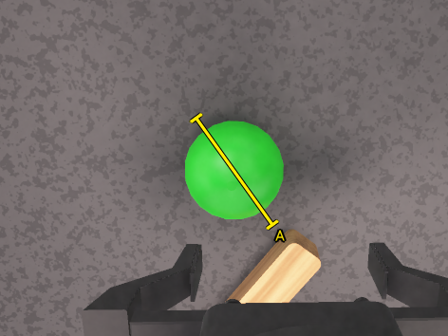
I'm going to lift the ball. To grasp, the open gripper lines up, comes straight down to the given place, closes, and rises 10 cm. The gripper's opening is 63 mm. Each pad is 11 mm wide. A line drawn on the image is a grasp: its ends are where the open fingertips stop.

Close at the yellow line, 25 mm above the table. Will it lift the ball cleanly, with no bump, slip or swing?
Yes
